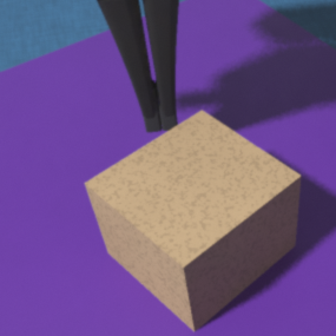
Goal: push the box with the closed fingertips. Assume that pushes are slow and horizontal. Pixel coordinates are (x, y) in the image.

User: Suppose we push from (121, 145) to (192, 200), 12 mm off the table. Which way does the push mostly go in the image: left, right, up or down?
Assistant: right

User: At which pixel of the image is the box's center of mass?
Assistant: (198, 217)

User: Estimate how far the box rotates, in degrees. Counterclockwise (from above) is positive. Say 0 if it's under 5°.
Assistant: -17
